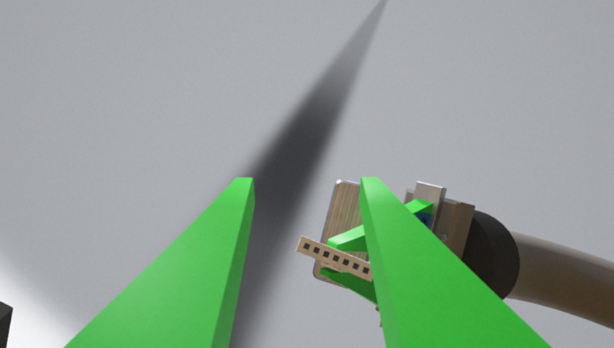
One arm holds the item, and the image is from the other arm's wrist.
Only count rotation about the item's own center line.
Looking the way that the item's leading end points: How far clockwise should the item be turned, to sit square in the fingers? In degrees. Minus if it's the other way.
7

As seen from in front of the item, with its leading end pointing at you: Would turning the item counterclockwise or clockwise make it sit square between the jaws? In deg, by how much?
Counterclockwise, 7°

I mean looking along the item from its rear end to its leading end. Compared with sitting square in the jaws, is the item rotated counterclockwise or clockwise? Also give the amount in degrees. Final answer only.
Counterclockwise, 7°

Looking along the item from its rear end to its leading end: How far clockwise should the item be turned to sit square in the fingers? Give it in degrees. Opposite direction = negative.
7
